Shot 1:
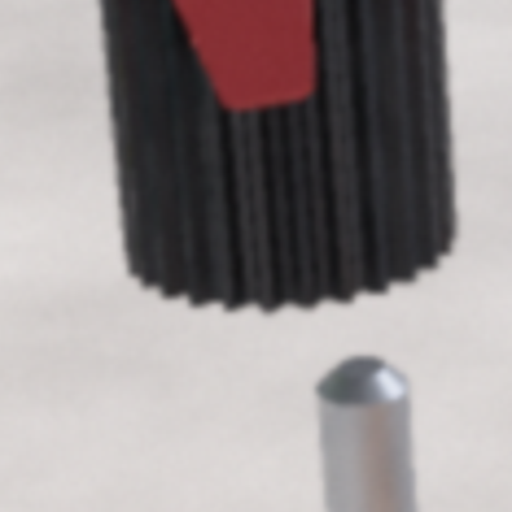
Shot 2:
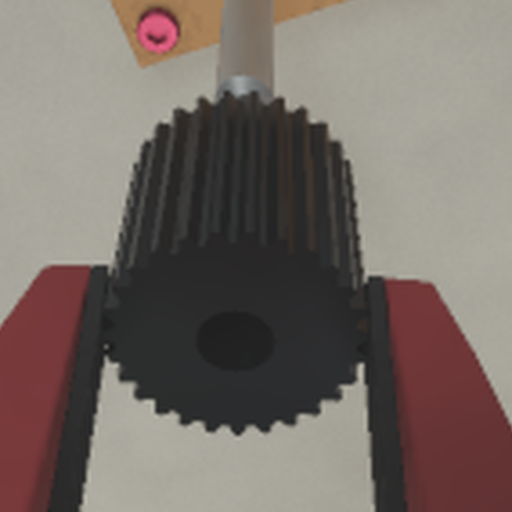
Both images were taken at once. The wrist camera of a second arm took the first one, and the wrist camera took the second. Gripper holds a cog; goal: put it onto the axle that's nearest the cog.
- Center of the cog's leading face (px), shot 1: (291, 245)
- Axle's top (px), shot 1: (361, 366)
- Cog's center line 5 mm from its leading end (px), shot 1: (286, 173)
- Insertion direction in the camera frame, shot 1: [0.05, 0.95, 0.30]
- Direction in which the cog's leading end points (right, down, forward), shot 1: [0.05, 0.95, 0.29]
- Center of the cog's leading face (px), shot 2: (242, 191)
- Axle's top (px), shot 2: (243, 109)
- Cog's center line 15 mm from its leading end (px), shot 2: (238, 289)
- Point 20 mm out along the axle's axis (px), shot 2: (238, 224)
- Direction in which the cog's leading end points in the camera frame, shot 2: [0.03, -0.64, 0.77]
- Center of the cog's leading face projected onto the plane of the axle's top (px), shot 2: (244, 143)
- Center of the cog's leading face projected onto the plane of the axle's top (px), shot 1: (301, 371)

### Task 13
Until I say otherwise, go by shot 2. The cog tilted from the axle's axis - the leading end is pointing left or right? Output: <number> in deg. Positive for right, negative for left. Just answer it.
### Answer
0

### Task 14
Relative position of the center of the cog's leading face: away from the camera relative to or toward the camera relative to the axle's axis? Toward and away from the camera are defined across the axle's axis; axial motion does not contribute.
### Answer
Away
